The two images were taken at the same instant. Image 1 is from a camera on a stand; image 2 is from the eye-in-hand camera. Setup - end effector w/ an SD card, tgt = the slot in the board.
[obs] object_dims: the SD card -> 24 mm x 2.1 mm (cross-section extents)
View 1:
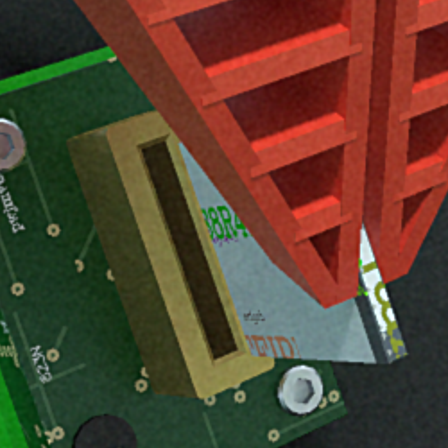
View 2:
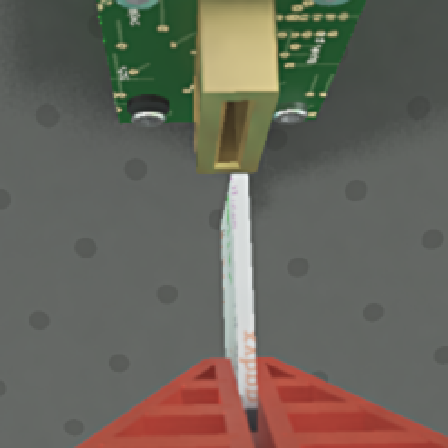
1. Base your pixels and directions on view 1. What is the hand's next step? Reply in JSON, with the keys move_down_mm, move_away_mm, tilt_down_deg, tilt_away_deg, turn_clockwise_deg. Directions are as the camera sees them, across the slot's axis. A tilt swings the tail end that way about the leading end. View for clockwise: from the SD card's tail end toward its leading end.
{"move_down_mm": 0.1, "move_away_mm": 0.3, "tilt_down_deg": 0, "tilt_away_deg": 0, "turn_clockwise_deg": 0}
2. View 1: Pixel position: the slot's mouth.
x=192, y=250
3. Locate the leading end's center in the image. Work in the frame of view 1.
x=223, y=246
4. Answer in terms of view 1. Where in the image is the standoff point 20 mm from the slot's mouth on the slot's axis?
x=265, y=244
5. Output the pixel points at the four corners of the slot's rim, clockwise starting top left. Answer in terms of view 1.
x=142, y=149, x=167, y=140, x=240, y=350, x=216, y=360
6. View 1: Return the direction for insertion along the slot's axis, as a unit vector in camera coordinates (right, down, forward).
[-0.54, 0.11, 0.84]
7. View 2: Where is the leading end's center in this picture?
x=233, y=201
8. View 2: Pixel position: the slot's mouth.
x=232, y=137
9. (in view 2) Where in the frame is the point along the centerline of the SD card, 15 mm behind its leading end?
x=237, y=306
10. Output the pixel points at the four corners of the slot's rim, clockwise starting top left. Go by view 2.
x=227, y=102, x=250, y=102, x=236, y=166, x=217, y=166
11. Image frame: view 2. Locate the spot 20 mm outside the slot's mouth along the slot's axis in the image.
x=237, y=273
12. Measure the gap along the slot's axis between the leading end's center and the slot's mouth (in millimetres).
10
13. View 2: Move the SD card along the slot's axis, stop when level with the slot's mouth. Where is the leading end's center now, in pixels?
x=230, y=137
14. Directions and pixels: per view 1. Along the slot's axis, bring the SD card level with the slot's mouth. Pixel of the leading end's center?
x=189, y=249
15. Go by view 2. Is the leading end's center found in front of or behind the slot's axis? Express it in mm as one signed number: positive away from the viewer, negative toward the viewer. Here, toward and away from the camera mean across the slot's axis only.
0
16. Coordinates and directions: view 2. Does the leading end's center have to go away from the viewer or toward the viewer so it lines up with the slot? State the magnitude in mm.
0 mm
